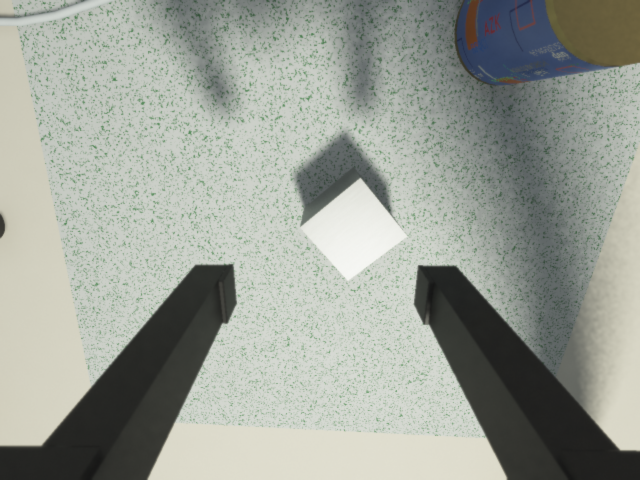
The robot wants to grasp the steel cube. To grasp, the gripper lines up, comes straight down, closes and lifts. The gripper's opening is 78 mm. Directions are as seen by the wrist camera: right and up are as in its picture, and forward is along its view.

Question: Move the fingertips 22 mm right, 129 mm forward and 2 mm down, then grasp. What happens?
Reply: It slips out as the fingers close.

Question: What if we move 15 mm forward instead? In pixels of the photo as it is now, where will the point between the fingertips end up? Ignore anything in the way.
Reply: (324, 280)

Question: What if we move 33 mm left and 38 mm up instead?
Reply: (249, 197)

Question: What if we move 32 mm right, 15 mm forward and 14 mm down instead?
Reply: (391, 309)

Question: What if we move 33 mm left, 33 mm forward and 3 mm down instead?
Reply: (262, 281)
